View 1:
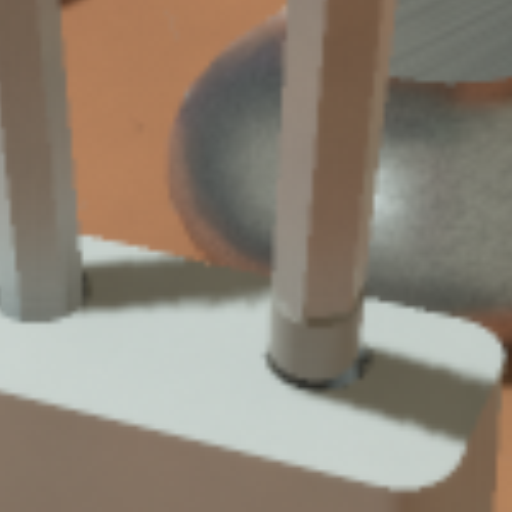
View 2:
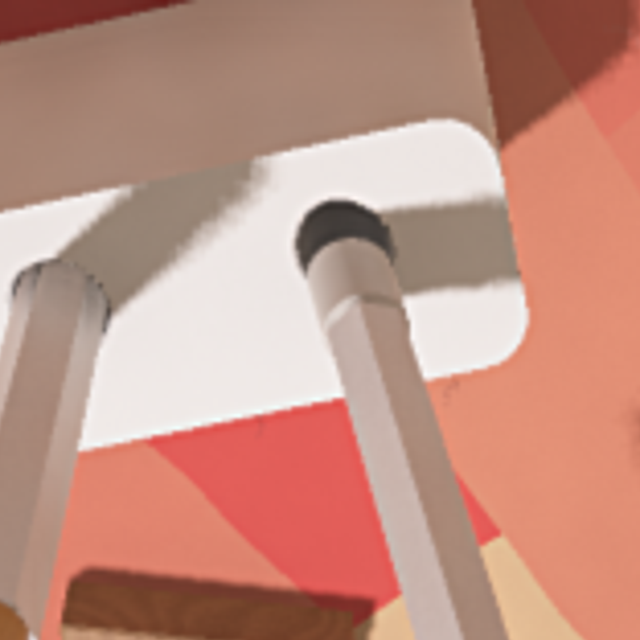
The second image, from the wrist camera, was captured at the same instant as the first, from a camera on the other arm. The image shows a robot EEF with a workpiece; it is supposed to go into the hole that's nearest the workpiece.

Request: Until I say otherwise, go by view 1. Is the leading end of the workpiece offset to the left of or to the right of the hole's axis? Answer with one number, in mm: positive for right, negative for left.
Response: -0.5
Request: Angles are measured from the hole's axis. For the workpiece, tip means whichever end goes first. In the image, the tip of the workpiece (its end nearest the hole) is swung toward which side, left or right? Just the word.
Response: left
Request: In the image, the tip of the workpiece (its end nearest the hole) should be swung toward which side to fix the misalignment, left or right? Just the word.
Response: right
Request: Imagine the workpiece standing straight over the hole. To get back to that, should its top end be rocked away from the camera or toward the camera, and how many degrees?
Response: Away from the camera, 15 degrees.
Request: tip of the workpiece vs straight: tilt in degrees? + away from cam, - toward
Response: +15°
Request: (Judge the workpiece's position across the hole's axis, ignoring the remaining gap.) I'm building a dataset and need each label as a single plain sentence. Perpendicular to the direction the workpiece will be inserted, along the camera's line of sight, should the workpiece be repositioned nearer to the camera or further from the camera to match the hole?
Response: It should be repositioned further from the camera.
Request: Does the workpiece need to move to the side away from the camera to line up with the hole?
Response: Yes
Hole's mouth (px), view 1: [318, 355]
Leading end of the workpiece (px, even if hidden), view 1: [313, 348]
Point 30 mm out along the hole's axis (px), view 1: [317, 123]
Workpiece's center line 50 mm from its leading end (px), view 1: [341, 18]
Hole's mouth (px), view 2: [343, 249]
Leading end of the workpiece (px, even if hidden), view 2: [348, 273]
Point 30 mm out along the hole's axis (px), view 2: [344, 383]
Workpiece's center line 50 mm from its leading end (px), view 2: [448, 596]
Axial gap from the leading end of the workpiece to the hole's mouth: 2.3 mm
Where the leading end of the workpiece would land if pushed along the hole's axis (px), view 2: [348, 264]
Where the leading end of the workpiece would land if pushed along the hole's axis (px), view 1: [313, 365]
